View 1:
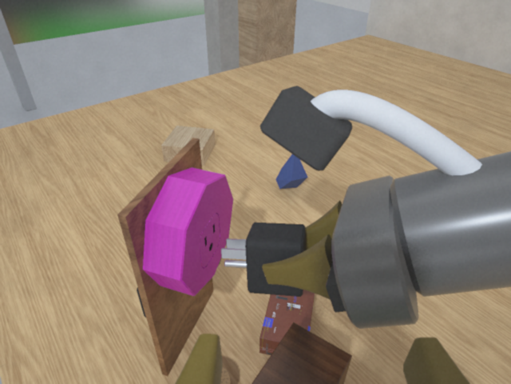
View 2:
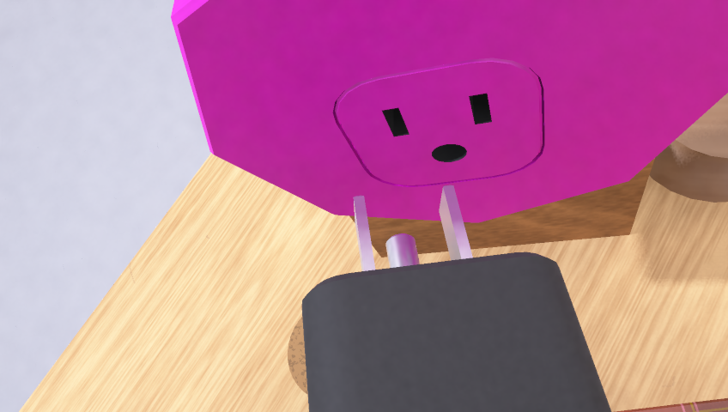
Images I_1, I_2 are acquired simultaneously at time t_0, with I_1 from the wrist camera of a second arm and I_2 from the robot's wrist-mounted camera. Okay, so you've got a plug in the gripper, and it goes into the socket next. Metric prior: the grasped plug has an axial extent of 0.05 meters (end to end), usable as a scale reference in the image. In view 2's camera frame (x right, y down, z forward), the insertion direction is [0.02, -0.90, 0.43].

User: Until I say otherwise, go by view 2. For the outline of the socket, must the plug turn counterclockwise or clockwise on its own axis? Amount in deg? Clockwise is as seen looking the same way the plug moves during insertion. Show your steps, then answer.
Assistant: Across its tip, its midline runs from (355, 225) to (446, 214)
Matched to the socket, that would run from (357, 232) to (446, 208)
So it's rolled about 16° clockwise
Final answer: Counterclockwise, 16°
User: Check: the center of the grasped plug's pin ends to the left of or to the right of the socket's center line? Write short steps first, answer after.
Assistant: Tip at (401, 220), socket at (443, 134)
Gap along the axis ≈ 13.1 mm
Pushed straight in, it lands at (400, 147)
Its miss has a component of 43.7 px left
Scale that way ≈ 6.28 px/mm
Offset = 43.7 / 6.28 = 7.0 mm
Final answer: Left
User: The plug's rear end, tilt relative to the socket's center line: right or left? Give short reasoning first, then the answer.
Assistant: Tip at (401, 220)
20 mm back along its center line: (425, 346)
If it were straight, that would be at (403, 353)
The difference has a component of 23.2 px right
At about 7.43 px/mm, that's 23.2 / 7.43 = 3.1 mm
Its rear end leans asin(3.1 / 20) = 9° that way, so its tip points left
Final answer: Right
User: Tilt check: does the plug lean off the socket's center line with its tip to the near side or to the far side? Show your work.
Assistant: If it were straight, the plug would be seen about 66° from end-on
It's seen about 59° from end-on
Its rear end leans 66 - 59 = 7° to the near side, so its tip points to the far side
Final answer: Far side
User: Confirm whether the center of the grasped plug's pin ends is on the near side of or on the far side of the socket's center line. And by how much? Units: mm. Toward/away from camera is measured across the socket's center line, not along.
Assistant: Far side, 3.1 mm
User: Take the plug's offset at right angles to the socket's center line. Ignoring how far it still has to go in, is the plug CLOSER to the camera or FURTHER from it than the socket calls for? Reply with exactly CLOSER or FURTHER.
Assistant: FURTHER
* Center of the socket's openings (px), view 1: (210, 240)
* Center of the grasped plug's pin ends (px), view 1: (224, 255)
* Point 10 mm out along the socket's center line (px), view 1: (224, 244)
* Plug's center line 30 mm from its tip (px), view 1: (271, 257)
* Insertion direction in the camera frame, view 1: [-0.94, -0.20, 0.26]
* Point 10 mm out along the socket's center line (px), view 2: (446, 191)
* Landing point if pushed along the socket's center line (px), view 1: (205, 250)
